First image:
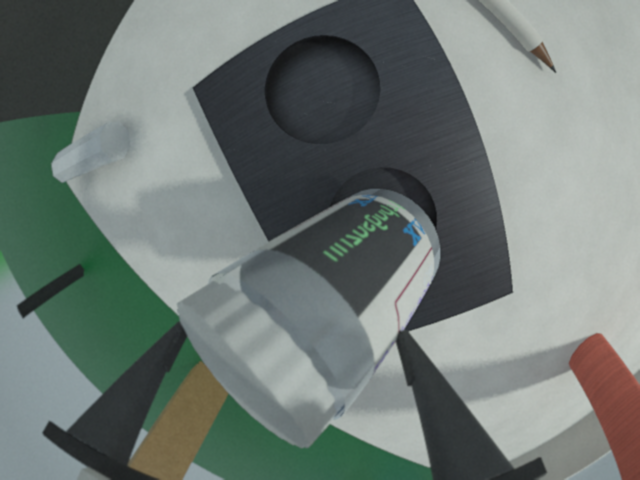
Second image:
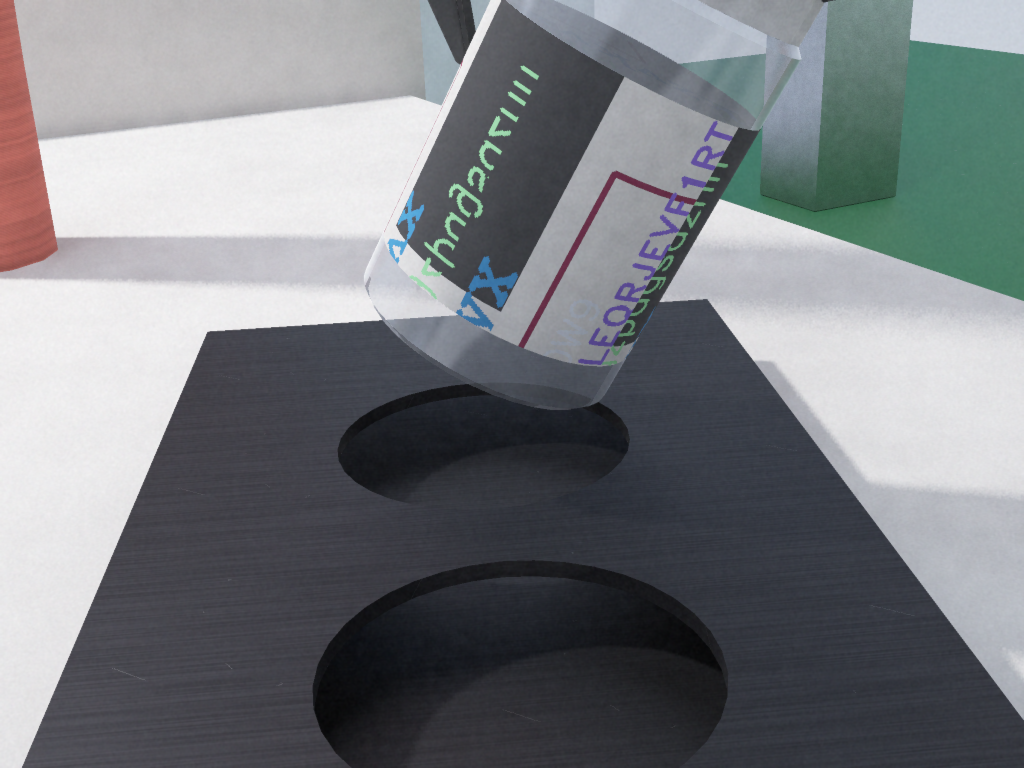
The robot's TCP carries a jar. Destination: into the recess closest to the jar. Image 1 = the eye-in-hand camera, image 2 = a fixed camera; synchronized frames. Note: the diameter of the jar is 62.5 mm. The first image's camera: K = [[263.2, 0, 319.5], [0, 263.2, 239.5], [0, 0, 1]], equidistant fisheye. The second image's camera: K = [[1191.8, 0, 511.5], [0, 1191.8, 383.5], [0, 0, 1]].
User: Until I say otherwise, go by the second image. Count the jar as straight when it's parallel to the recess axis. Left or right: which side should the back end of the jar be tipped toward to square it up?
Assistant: Left
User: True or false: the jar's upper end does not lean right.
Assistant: false
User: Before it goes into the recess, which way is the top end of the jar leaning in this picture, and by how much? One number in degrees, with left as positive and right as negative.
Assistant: -28°
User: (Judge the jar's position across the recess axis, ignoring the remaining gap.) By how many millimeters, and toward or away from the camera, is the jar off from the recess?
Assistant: 3.5 mm away from the camera.
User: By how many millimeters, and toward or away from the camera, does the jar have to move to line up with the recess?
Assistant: 3.5 mm toward the camera.
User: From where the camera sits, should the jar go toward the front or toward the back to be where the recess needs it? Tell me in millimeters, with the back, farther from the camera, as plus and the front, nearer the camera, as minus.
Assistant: -3.5 mm
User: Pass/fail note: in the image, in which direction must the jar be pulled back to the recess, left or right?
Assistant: Left
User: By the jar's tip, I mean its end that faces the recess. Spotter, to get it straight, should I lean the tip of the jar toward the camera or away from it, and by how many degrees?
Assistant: Toward the camera, 4°
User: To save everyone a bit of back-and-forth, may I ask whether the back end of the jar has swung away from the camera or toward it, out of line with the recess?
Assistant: Toward
